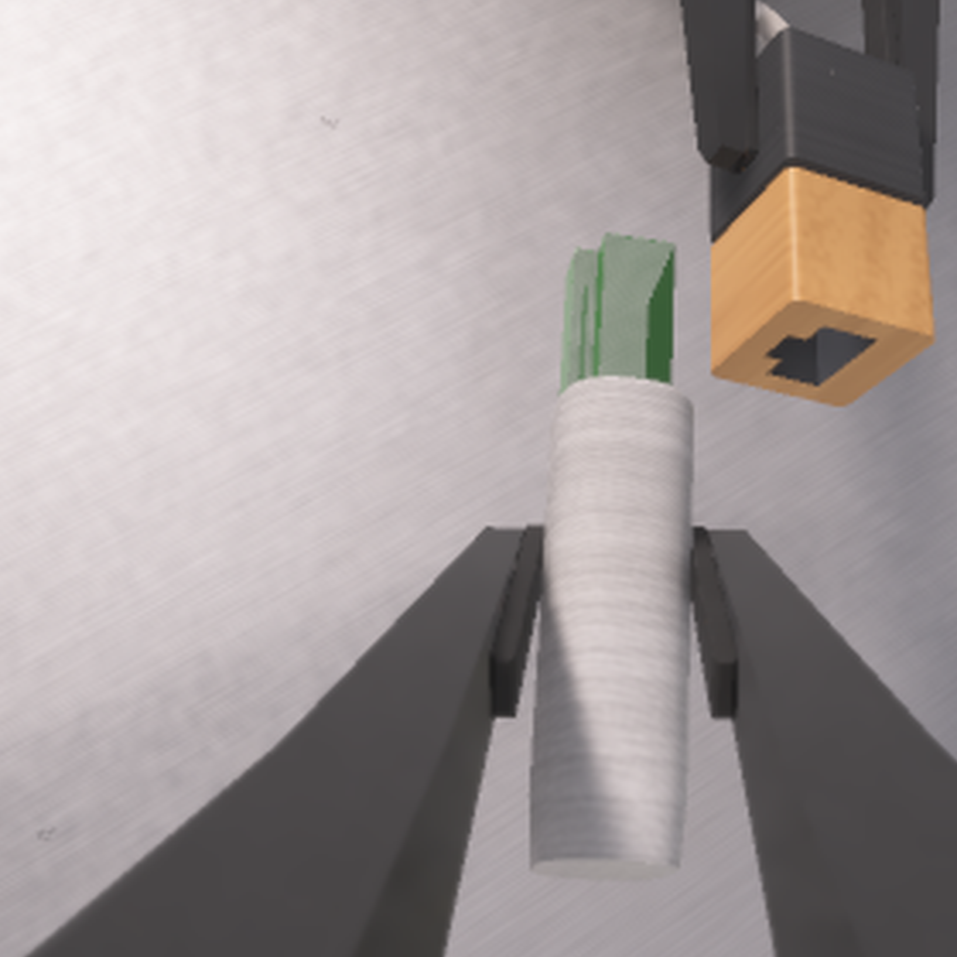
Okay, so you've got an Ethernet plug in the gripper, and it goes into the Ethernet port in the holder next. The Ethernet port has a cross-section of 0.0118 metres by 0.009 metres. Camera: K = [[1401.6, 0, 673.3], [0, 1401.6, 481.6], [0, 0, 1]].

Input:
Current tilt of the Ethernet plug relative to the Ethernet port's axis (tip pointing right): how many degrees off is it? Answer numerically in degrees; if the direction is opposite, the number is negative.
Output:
+1
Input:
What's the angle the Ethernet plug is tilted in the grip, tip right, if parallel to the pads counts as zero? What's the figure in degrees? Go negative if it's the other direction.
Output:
+1
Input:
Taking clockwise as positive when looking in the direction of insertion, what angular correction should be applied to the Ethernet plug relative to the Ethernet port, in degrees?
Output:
13°
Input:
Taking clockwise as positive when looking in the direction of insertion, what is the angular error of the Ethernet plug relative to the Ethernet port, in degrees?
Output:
-13°
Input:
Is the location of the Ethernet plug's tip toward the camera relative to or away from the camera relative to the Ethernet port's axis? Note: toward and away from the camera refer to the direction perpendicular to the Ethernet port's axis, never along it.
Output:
Toward
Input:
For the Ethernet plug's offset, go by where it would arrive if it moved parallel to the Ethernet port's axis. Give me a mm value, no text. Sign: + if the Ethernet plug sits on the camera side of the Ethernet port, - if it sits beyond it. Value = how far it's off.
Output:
19.2
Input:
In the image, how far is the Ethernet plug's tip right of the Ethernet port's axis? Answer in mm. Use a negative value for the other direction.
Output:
-19.4
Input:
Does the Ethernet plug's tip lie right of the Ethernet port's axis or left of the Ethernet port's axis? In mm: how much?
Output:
19.4 mm left
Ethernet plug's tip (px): (627, 268)
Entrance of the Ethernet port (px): (820, 357)
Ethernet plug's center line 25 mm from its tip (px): (618, 511)
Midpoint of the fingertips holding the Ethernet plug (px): (616, 548)
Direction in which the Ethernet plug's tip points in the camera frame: [0.02, -0.93, 0.38]
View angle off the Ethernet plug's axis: 59°
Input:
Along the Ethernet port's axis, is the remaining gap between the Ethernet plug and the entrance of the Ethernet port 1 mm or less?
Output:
Yes
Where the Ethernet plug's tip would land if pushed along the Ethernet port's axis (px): (627, 265)
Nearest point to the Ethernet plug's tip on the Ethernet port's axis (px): (820, 360)
